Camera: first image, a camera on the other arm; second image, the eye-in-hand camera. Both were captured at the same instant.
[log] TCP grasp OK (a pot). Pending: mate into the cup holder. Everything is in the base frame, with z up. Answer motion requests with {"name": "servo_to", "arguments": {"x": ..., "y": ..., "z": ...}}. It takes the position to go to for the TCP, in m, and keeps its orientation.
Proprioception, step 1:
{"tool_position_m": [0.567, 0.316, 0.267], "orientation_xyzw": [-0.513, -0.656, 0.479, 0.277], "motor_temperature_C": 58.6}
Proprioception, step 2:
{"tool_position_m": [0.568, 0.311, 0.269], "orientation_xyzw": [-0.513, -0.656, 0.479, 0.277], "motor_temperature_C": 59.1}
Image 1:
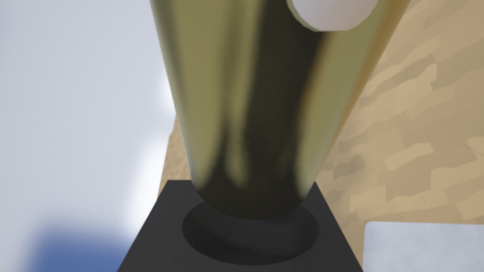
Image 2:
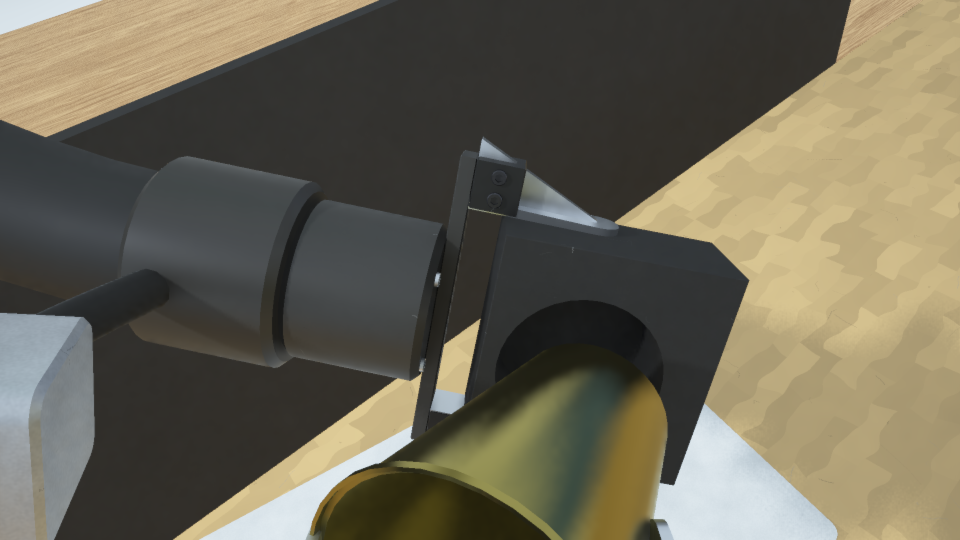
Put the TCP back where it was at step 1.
{"name": "servo_to", "arguments": {"x": 0.567, "y": 0.316, "z": 0.267}}
